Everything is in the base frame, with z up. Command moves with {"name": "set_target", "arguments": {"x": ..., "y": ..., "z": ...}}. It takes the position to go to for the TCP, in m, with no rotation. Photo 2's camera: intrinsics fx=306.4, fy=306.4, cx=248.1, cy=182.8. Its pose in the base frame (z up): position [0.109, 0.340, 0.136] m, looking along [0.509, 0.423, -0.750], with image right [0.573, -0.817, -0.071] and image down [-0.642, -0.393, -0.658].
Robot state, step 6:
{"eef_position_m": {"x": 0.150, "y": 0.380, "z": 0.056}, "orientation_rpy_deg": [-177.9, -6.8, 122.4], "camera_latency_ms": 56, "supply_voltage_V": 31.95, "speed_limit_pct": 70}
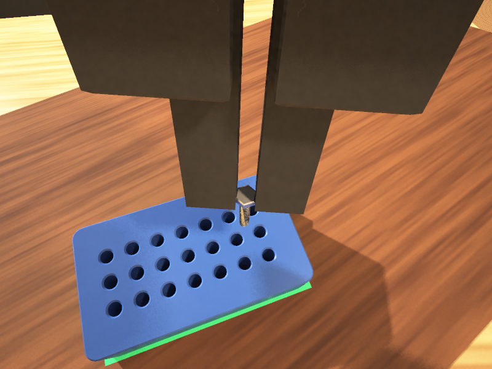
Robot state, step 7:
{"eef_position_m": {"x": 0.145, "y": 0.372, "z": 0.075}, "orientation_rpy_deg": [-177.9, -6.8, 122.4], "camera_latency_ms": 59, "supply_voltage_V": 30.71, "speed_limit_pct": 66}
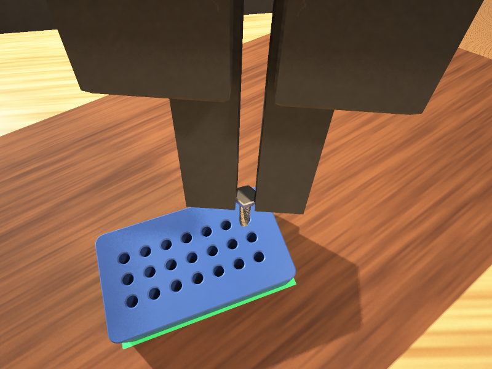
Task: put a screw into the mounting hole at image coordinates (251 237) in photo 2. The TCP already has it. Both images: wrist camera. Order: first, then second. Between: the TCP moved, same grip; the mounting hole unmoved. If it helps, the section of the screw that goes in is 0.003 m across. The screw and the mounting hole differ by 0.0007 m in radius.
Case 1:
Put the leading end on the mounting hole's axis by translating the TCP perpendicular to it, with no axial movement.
{"name": "set_target", "arguments": {"x": 0.151, "y": 0.372, "z": 0.076}}
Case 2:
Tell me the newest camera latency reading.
59 ms
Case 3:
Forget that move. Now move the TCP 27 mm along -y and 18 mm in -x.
{"name": "set_target", "arguments": {"x": 0.127, "y": 0.345, "z": 0.075}}
